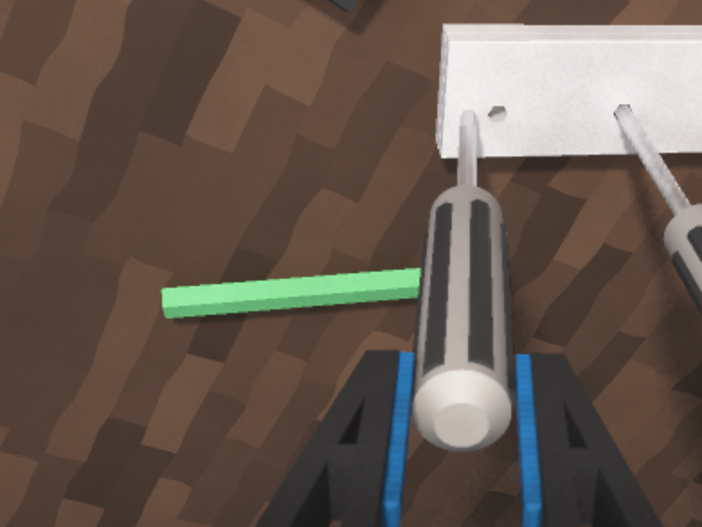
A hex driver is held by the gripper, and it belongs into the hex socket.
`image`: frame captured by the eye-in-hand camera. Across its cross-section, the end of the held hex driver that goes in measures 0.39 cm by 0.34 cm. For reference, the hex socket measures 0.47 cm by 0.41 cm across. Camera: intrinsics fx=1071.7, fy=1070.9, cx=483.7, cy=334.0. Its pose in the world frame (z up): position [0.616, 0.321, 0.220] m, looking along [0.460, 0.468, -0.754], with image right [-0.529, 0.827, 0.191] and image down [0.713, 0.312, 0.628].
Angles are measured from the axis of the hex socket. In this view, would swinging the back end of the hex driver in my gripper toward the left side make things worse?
Yes

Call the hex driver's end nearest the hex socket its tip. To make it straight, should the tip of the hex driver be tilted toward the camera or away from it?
The tip should be tilted 12.1° toward the camera.

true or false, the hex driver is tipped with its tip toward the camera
false

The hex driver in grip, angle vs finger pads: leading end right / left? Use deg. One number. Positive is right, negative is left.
0.0

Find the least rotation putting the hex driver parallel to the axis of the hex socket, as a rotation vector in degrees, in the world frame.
[-14, 2, 0]

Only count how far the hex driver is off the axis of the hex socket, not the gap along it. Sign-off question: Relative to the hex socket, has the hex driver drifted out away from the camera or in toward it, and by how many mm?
In toward the camera, 2.6 mm

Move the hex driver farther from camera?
Yes

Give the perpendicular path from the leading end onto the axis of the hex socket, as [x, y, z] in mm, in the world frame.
[-3.3, 5.9, 0.0]

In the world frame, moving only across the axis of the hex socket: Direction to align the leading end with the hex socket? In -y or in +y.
+y

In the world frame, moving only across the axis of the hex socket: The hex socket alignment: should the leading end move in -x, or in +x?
-x

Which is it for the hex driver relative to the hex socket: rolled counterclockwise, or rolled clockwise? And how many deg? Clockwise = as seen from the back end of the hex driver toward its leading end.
Unclear from this view: somewhere between 12.0° clockwise and 16.0° counterclockwise. I'd look again from closer, or from another side.
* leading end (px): (468, 116)
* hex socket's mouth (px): (497, 114)
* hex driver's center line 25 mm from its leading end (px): (467, 158)

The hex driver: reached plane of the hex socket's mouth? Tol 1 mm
yes
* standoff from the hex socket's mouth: 0.5 mm
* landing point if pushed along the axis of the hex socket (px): (468, 115)
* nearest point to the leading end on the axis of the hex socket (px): (498, 115)
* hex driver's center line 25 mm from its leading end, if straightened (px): (490, 174)
